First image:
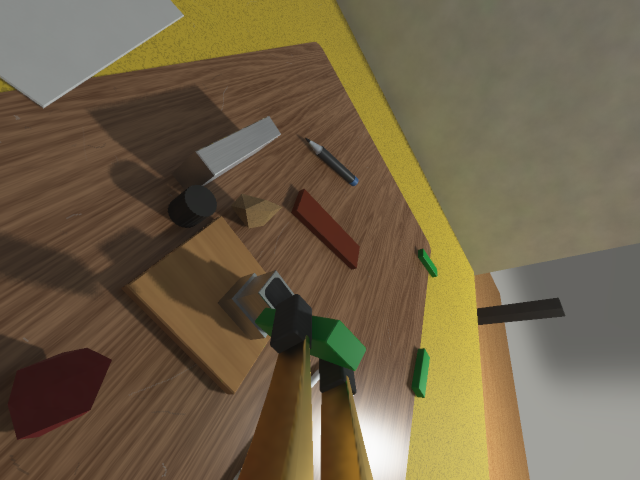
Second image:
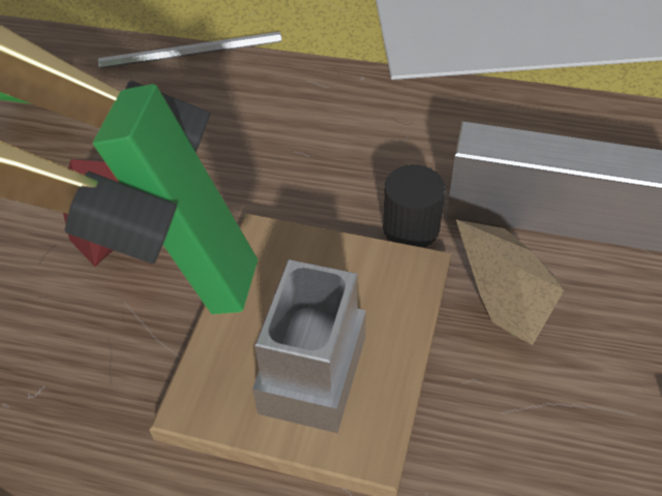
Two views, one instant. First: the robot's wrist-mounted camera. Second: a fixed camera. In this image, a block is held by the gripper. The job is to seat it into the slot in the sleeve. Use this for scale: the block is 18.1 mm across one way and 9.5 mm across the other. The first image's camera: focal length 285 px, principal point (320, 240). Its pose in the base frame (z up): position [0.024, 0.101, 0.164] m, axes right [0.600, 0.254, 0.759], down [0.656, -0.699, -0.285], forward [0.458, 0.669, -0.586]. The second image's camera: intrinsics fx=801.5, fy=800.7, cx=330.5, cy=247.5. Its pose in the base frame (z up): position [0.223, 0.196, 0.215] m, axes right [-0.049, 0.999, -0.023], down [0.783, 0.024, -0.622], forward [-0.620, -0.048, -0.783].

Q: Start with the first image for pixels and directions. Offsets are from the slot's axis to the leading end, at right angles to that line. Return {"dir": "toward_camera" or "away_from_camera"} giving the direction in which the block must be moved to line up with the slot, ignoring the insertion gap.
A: {"dir": "away_from_camera"}
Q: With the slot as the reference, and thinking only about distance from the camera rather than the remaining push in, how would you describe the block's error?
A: Closer to the camera than the target
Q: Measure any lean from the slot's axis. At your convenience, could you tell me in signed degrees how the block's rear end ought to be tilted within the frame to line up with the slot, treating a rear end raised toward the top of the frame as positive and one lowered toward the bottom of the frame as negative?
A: +10°
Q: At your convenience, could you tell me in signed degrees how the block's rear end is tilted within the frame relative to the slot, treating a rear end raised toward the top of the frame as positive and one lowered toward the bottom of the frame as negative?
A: -10°
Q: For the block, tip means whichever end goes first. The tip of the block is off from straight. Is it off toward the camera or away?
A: away
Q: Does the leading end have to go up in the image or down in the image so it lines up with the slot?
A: Up
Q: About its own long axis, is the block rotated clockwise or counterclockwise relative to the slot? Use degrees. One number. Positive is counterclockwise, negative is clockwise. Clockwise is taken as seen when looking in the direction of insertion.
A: 6
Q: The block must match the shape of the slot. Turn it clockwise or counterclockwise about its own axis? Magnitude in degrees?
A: Clockwise, 6°
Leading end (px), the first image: (271, 325)
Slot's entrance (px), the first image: (282, 299)
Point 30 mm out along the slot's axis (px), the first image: (322, 289)
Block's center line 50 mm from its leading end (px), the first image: (333, 342)
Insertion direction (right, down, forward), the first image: [-0.76, 0.28, 0.59]
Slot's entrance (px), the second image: (307, 307)
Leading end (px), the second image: (235, 286)
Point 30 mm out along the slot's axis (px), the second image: (301, 233)
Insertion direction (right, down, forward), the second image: [0.02, 0.62, 0.78]
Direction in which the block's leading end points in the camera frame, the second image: [0.32, 0.66, 0.68]
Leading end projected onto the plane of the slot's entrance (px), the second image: (237, 296)
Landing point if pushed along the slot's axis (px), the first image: (266, 326)
